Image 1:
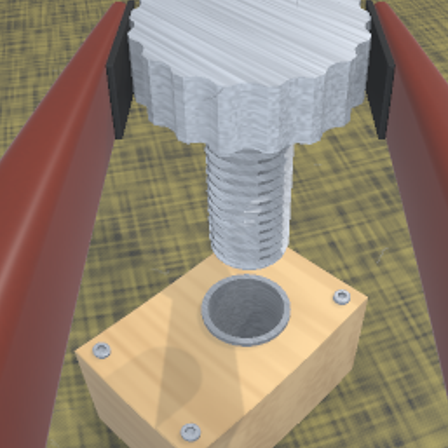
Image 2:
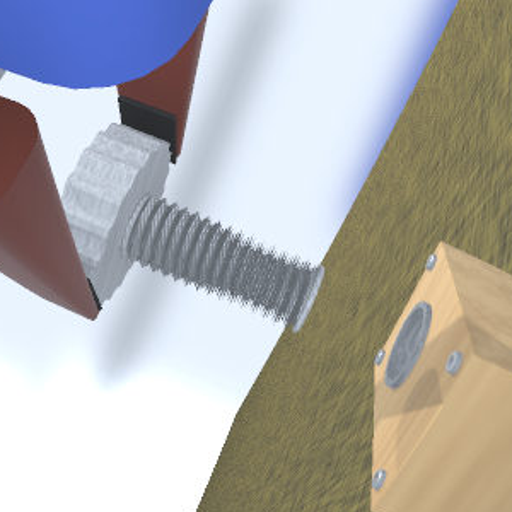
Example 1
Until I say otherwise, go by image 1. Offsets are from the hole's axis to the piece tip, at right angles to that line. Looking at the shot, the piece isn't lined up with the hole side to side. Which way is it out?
Right
